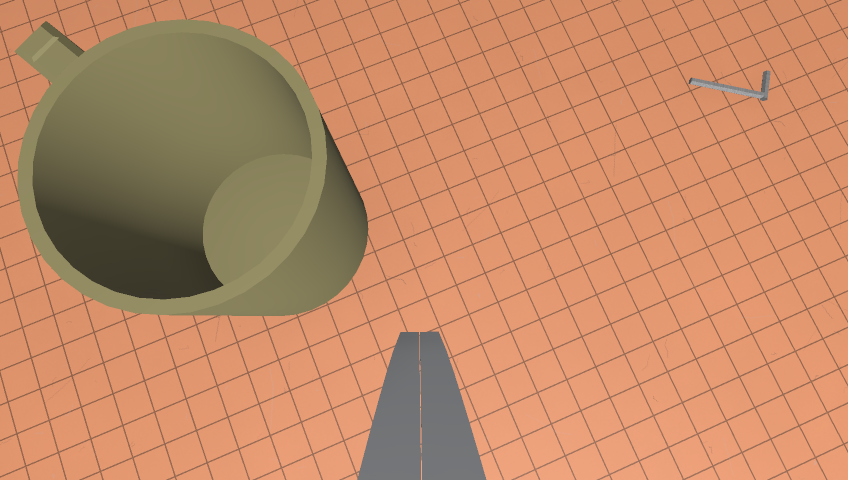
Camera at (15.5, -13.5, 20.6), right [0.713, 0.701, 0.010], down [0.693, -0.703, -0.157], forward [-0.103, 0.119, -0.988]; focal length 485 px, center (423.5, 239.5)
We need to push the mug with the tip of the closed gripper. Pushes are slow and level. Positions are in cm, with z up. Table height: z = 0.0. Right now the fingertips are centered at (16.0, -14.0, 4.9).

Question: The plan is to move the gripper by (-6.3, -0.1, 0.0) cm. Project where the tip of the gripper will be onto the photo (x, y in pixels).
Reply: (281, 206)

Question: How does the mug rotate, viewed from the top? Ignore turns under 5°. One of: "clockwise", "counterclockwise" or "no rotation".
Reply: counterclockwise
